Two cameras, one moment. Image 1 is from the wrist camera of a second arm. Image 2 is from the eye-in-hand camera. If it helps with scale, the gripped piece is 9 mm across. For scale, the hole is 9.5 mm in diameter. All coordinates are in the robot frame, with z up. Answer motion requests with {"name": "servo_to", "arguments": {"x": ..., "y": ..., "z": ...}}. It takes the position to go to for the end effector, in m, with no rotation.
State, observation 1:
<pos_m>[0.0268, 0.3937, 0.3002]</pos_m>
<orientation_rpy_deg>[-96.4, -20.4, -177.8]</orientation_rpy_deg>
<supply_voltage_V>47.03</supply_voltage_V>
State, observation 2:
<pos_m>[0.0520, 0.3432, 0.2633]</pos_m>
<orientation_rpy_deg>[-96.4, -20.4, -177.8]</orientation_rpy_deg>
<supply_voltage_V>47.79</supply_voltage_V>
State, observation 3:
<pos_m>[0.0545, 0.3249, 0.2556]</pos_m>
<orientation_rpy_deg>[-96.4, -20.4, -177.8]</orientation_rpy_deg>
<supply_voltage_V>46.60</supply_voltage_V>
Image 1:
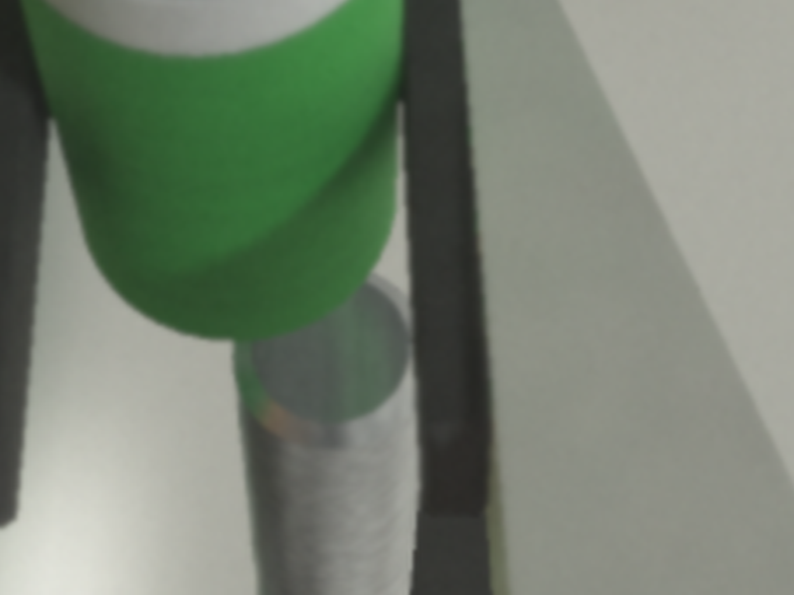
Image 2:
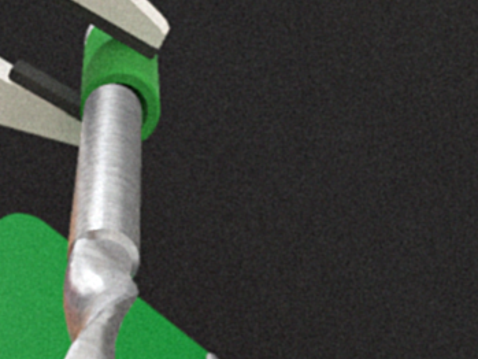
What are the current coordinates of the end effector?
[0.0545, 0.3249, 0.2556]
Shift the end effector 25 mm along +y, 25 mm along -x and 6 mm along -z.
{"name": "servo_to", "arguments": {"x": 0.0295, "y": 0.3499, "z": 0.2496}}
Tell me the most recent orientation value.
[-96.4, -20.4, -177.8]
